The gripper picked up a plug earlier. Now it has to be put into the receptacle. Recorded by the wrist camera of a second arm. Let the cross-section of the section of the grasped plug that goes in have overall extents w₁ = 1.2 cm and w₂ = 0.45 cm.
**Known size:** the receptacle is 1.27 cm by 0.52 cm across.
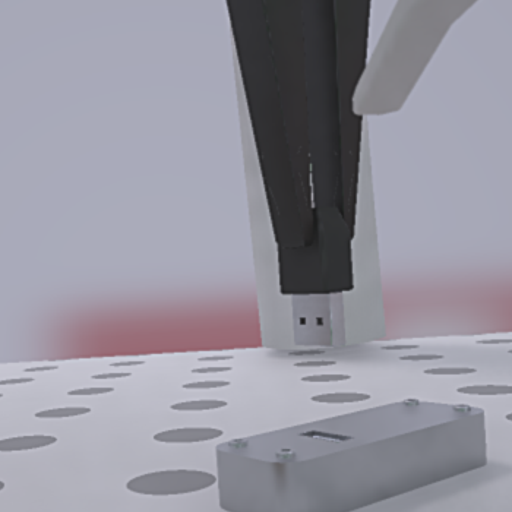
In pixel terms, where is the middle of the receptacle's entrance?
[325, 436]
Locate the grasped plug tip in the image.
[319, 345]
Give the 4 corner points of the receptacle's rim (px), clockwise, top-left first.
[297, 434], [313, 430], [354, 437], [338, 442]
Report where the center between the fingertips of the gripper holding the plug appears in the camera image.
[315, 246]
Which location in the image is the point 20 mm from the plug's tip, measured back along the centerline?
[314, 257]
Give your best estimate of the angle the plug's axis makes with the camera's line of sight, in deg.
84°
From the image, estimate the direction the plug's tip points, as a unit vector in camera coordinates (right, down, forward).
[0.07, 1.00, 0.05]
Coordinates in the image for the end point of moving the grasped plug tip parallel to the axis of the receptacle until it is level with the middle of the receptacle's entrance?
[325, 436]
